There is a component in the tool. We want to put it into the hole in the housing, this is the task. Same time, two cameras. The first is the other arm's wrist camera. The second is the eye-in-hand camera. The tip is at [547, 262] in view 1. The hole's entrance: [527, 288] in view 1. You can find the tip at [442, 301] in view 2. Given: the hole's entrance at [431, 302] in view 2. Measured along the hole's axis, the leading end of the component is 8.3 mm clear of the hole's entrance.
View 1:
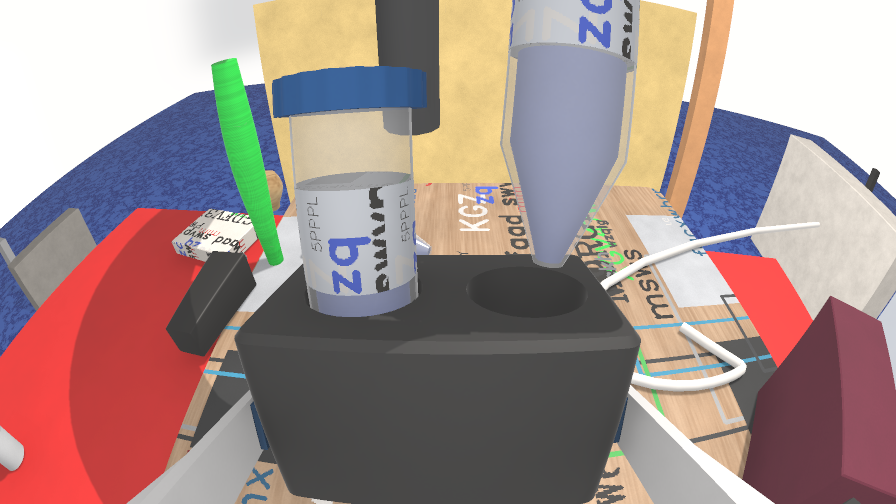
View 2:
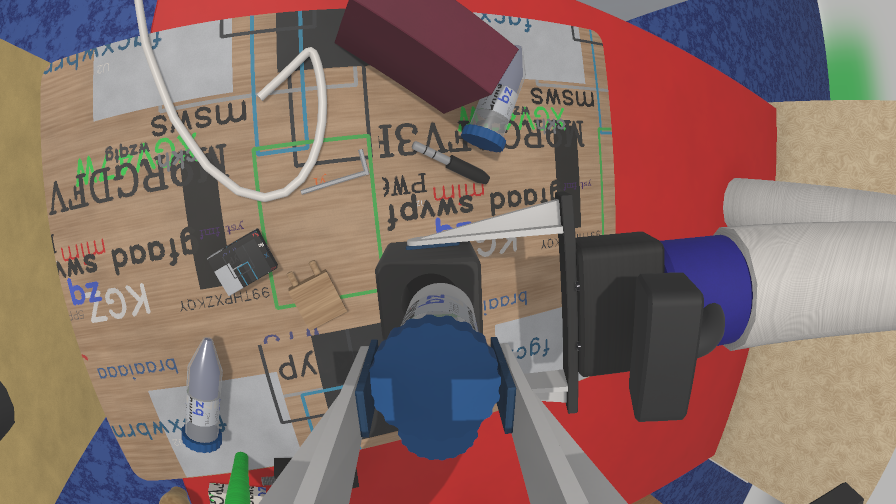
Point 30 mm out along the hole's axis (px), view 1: [532, 158]
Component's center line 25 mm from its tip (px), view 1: [564, 145]
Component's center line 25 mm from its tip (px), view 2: [440, 316]
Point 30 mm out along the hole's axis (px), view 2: [431, 327]
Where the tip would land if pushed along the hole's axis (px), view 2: [441, 295]
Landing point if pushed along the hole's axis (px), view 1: [545, 298]
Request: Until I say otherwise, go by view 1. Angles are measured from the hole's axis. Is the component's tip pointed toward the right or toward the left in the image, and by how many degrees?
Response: Toward the left, 5°
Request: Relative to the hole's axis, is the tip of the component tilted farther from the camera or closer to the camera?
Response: Closer
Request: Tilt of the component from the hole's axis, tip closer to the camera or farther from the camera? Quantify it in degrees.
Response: 4 deg closer
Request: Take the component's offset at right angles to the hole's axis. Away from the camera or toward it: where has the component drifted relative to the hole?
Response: Toward it
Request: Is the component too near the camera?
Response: Yes
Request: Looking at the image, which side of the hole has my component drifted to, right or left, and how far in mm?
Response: Right, 4 mm
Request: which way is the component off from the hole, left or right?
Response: right
